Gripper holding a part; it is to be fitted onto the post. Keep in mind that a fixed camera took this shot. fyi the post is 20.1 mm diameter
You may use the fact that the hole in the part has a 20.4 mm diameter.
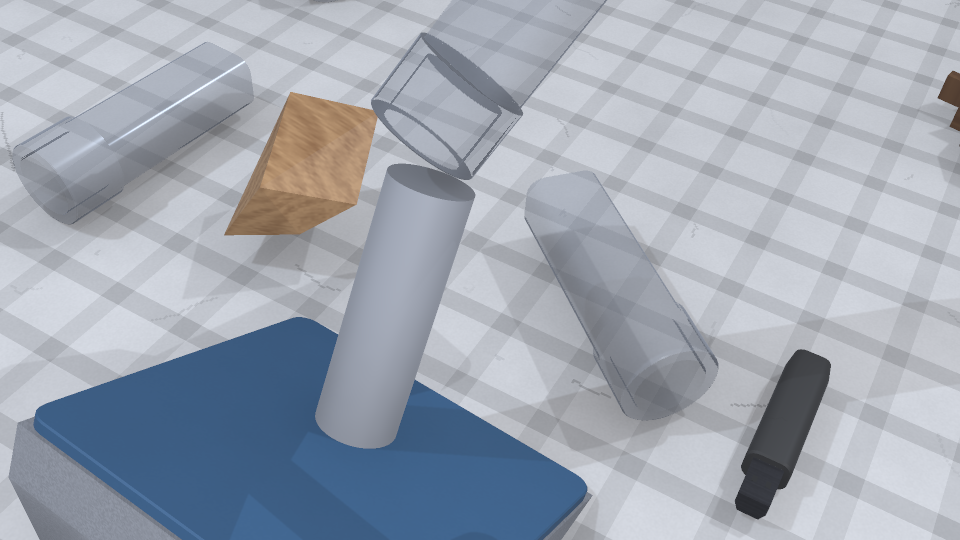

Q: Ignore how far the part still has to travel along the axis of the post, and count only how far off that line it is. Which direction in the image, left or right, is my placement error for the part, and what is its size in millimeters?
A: Left, 5 mm

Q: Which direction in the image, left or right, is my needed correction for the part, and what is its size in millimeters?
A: Right, 5 mm

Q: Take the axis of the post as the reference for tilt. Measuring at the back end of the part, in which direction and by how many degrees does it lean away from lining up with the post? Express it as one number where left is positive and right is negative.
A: -20°

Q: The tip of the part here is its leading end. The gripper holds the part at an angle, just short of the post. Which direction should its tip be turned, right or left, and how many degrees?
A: Right, 20 degrees

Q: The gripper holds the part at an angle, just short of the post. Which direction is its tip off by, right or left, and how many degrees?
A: Left, 20 degrees

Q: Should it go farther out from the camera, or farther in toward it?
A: Farther in toward the camera, 4 mm.
